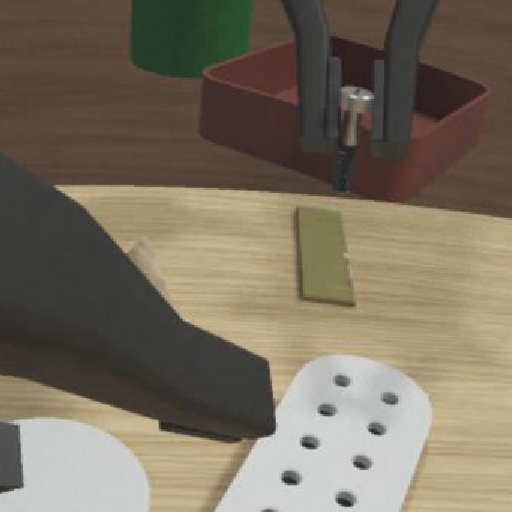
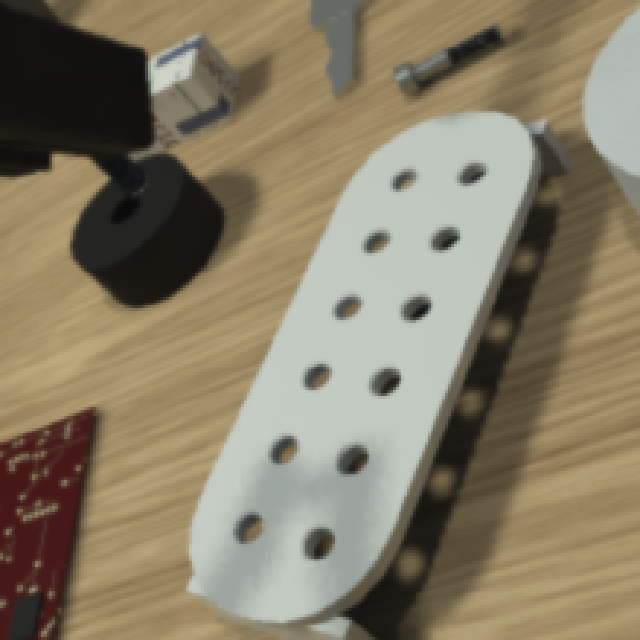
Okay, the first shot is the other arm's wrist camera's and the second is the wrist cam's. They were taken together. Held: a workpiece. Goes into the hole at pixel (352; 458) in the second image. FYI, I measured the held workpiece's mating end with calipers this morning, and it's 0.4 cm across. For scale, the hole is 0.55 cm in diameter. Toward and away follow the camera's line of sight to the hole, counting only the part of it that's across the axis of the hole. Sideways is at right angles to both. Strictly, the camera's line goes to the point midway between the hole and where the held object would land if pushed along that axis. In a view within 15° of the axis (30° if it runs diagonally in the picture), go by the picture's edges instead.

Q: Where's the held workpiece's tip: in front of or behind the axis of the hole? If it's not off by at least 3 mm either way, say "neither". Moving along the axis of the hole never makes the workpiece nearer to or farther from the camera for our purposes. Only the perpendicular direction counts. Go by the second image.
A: In front

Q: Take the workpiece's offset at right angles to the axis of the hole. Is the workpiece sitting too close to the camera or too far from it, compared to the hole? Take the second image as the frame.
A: Too close

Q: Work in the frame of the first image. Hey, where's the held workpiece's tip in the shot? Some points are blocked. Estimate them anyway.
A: (340, 189)

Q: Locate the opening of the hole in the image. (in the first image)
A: (326, 408)

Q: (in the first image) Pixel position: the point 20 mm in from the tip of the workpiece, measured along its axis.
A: (353, 111)

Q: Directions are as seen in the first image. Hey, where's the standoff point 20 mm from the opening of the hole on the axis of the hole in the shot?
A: (340, 353)

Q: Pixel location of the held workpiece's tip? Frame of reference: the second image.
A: (137, 185)

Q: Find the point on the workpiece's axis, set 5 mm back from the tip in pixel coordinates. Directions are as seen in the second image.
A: (112, 160)

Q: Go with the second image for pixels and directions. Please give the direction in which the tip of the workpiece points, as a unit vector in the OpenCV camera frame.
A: [0.62, 0.59, 0.52]

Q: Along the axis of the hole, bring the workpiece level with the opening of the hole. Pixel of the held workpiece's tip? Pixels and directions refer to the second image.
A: (400, 449)

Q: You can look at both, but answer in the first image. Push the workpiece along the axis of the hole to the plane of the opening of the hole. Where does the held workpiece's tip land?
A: (296, 404)

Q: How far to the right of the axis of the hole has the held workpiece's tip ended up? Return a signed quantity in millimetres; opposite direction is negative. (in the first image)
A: -8.6
